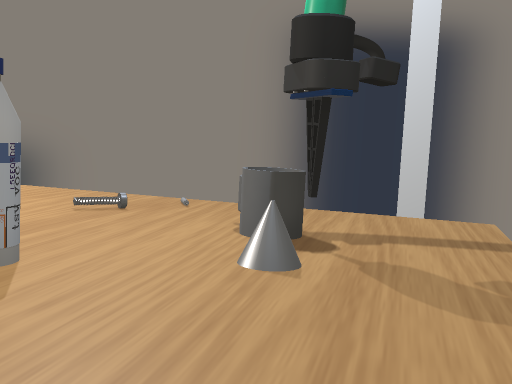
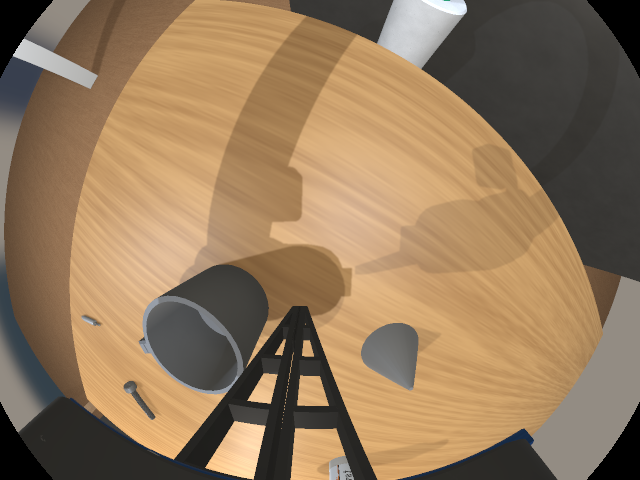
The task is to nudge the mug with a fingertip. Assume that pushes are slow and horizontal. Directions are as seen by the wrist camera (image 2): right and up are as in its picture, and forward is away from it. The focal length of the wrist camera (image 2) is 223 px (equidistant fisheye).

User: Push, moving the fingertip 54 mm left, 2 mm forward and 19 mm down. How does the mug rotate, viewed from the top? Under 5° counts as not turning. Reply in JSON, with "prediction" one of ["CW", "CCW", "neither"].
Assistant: {"prediction": "neither"}

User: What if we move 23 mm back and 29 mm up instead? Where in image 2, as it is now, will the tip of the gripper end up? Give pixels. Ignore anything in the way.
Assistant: (295, 267)

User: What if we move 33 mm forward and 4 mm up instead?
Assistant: (303, 292)

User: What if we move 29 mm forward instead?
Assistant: (303, 298)

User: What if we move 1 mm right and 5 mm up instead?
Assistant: (301, 303)

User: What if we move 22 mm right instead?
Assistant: (337, 311)

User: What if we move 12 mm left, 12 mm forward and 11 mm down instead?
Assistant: (284, 320)

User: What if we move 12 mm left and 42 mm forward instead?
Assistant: (289, 294)
